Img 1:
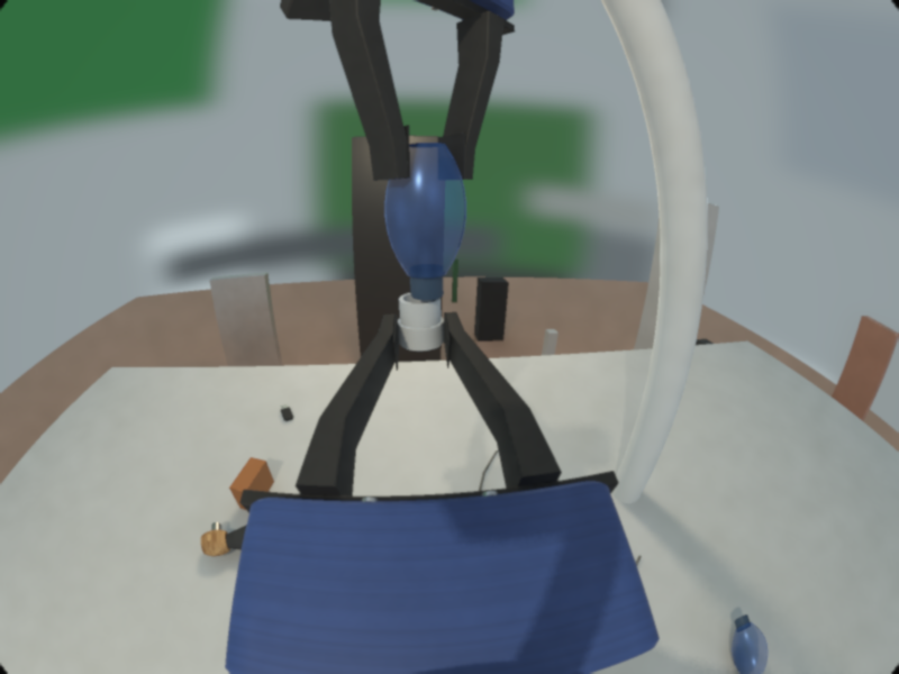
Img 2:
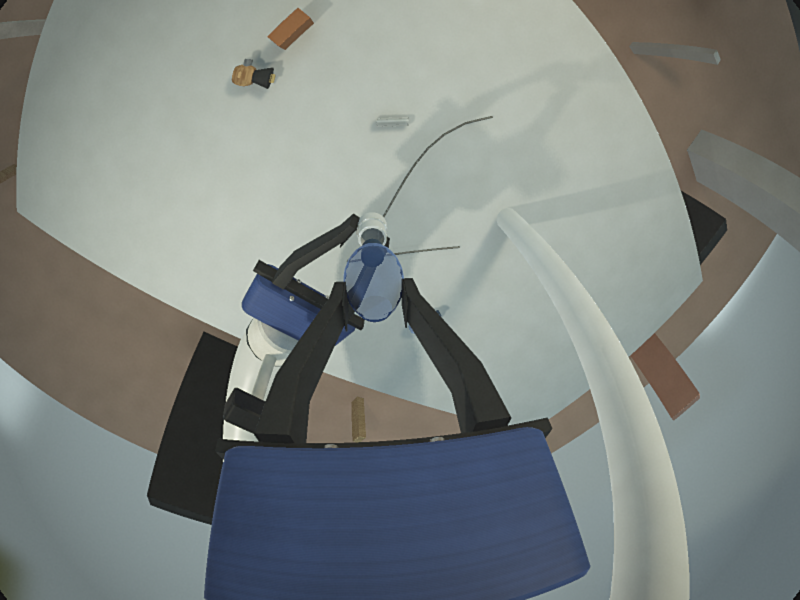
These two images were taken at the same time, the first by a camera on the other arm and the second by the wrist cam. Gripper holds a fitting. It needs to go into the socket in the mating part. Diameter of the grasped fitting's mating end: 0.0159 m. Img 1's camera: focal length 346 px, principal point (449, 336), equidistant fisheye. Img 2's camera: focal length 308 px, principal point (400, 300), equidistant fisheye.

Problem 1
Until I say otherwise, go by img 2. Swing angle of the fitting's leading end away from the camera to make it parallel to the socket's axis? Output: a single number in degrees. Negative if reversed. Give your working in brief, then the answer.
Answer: If it were straight, the fitting would be seen about 27° from end-on
It's seen about 27° from end-on
Its tail end leans 27 - 27 = 0°
So: 0
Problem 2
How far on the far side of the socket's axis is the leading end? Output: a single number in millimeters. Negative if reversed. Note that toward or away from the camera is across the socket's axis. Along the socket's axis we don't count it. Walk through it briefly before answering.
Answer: Img 2: leading end at (372, 248), socket at (372, 239)
Img 1: leading end at (427, 295), socket at (419, 297)
Let g be the gap along the axis, d the offset away from img 2's camera, and s the offset to the right in img 2
s ≈ -0.4 mm
In img 2 it looks 6.6 mm out along the axis: 0.43 g + 0.9 d = 6.6
In img 1 it looks 0.7 mm out along the axis: 0.95 g - 0.23 d + 0.19 s = 0.7
Solving: g = 2.3 mm, d = 6.2 mm
So: 6.2
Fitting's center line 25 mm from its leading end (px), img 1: (426, 244)
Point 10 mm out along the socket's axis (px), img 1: (419, 278)
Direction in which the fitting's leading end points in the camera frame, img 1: [0.00, 0.91, 0.41]
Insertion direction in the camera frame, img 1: [0.00, 0.91, 0.41]
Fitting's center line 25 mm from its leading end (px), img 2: (372, 265)
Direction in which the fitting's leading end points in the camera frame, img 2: [-0.10, -0.60, 0.80]
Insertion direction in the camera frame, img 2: [-0.10, -0.60, 0.80]
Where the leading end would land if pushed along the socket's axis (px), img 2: (372, 246)
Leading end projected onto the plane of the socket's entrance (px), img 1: (427, 300)
